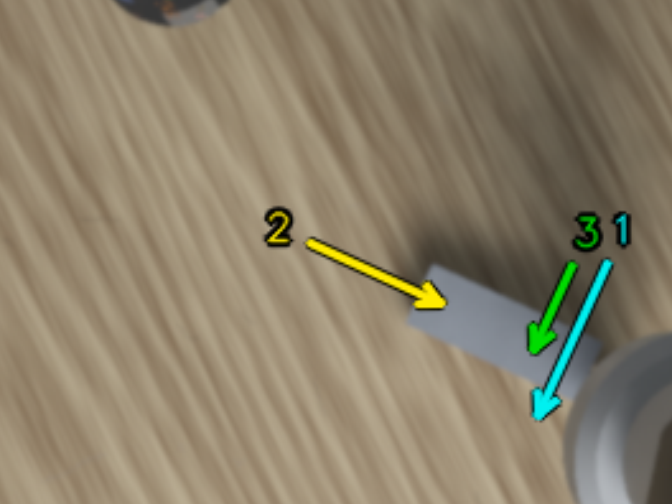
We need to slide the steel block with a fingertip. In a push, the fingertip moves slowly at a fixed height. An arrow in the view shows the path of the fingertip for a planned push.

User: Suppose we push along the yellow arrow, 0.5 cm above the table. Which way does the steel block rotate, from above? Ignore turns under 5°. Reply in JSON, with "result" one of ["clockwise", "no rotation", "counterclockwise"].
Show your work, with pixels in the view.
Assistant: The push goes from (310, 243) to (440, 303).
In the view, it goes mostly right.
The center of mass is at (503, 333).
The push's line passes through the center of mass.
Pushing right, through the center of mass, slides it with almost no turn.
Answer: {"result": "no rotation"}
